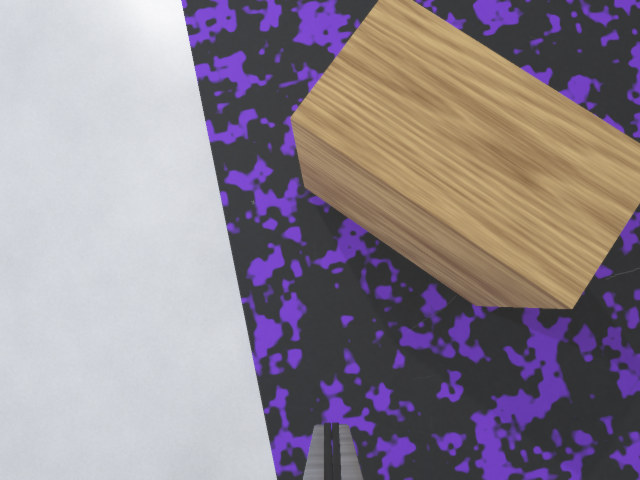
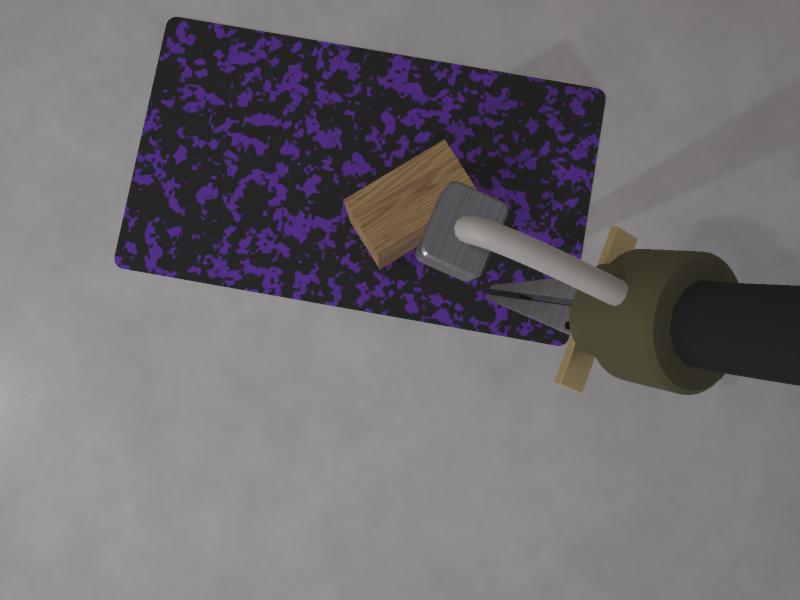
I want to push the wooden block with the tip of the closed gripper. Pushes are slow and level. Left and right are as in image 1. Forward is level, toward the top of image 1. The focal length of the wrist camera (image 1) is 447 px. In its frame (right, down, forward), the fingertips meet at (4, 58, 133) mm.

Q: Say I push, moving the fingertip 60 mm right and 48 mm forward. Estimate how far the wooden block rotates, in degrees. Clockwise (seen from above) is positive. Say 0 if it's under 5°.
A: -17
